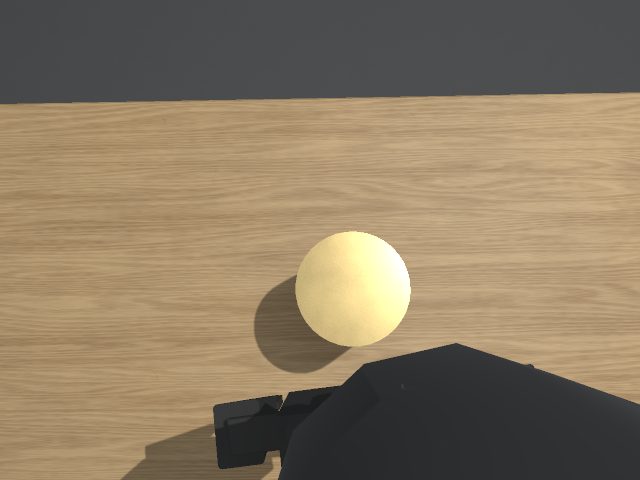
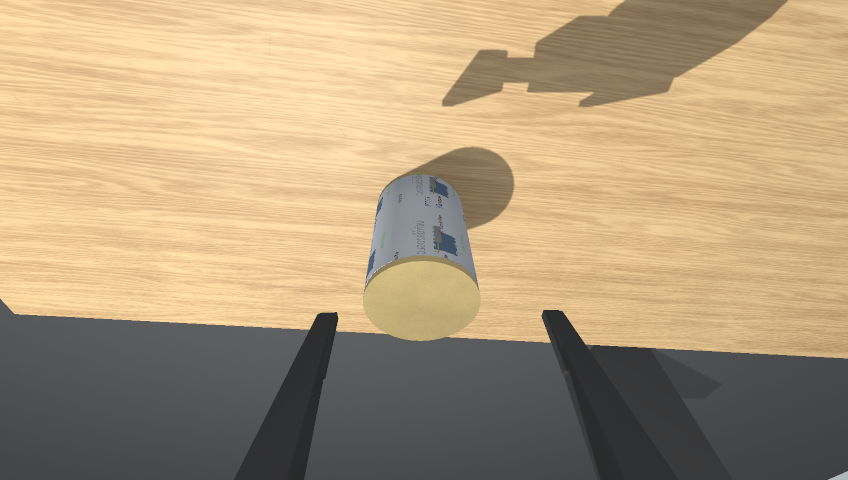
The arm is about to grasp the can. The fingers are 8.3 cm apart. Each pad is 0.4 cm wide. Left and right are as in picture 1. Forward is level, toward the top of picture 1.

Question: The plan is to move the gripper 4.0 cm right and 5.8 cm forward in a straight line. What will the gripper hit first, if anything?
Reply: Nothing
